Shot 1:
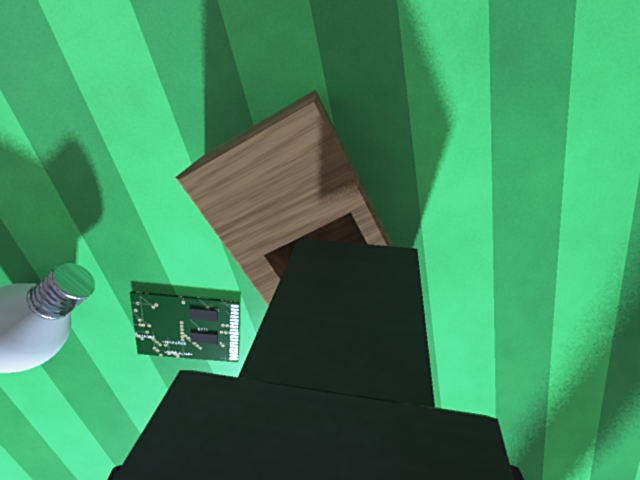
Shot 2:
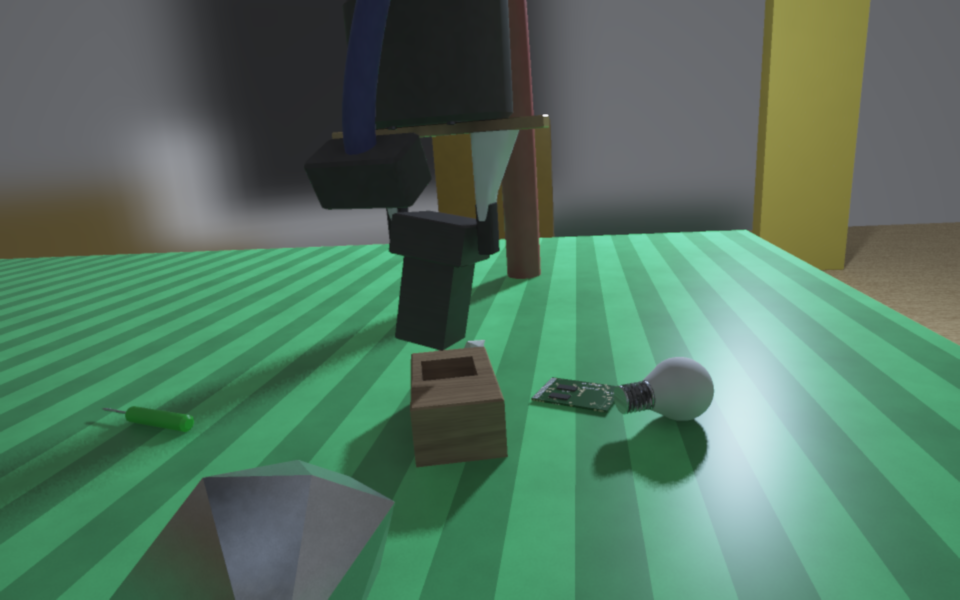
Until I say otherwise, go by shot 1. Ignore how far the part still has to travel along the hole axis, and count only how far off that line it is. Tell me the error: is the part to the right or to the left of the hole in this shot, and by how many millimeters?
To the right, 7 millimeters
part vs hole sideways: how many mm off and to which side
7 mm, right
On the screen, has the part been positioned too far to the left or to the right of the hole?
It has been positioned too far to the right.
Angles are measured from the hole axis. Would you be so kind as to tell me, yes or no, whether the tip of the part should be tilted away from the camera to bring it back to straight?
Yes
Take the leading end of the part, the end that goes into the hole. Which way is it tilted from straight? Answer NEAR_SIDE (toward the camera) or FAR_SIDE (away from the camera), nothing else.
NEAR_SIDE
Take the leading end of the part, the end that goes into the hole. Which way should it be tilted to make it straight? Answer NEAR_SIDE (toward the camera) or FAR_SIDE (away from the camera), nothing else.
FAR_SIDE
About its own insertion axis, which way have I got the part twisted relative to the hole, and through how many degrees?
Clockwise, through 28 degrees.
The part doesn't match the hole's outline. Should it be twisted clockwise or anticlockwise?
anticlockwise
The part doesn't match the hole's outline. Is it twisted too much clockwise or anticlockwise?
clockwise
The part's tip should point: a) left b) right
a
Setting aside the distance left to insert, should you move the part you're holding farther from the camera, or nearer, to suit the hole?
Farther
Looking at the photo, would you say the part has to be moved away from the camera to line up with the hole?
Yes
